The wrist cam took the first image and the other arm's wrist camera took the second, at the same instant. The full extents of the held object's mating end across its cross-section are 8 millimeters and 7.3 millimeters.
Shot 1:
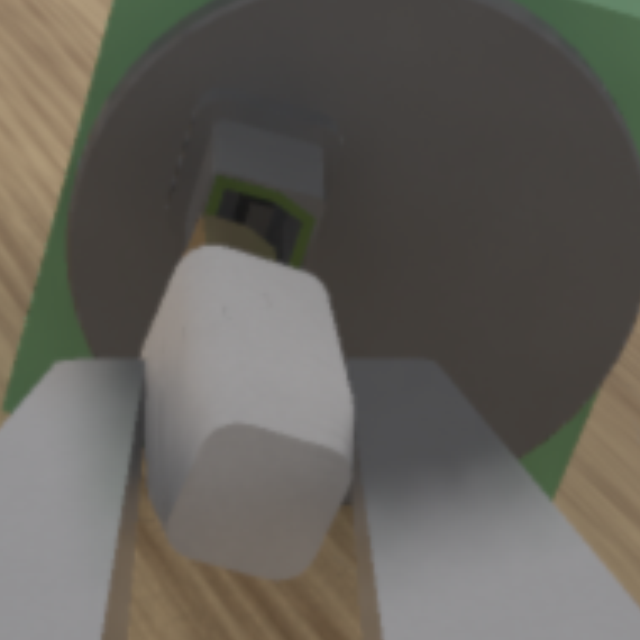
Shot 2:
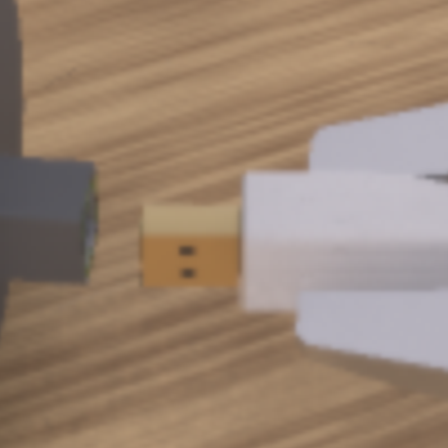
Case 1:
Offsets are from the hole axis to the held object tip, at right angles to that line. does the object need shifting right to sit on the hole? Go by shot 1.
yes
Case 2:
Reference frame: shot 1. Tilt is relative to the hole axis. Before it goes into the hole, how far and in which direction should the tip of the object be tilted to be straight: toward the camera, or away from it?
2° away from the camera
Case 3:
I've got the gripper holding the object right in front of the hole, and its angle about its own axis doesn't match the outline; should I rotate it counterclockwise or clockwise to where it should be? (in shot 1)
Rotate it 5° counterclockwise.
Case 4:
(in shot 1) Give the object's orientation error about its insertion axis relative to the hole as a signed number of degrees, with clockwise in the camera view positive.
5°
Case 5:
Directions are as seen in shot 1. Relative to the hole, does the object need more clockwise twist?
No.
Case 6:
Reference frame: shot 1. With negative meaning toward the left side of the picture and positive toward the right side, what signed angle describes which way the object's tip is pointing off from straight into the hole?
-5°
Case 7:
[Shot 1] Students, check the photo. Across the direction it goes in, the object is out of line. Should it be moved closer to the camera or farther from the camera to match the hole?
Farther
